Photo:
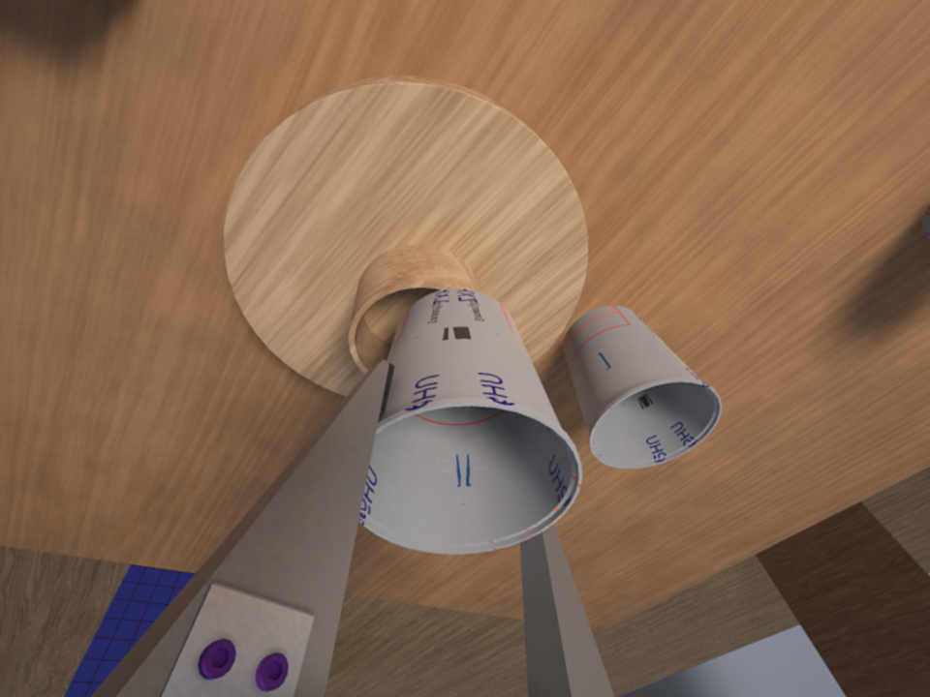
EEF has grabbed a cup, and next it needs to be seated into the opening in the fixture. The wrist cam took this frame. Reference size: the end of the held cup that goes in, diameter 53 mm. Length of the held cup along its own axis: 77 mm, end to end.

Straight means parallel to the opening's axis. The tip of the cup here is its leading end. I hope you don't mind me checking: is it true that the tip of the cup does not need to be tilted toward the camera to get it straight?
No
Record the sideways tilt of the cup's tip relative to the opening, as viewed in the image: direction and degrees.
Right, 3.4°
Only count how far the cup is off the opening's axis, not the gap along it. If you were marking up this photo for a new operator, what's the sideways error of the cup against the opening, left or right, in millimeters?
Right, 15.8 mm
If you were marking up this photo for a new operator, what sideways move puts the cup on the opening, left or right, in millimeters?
Left, 15.8 mm
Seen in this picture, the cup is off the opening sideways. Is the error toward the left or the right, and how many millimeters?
Toward the right, 15.8 mm
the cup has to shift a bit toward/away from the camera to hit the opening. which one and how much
away, 1.6 mm
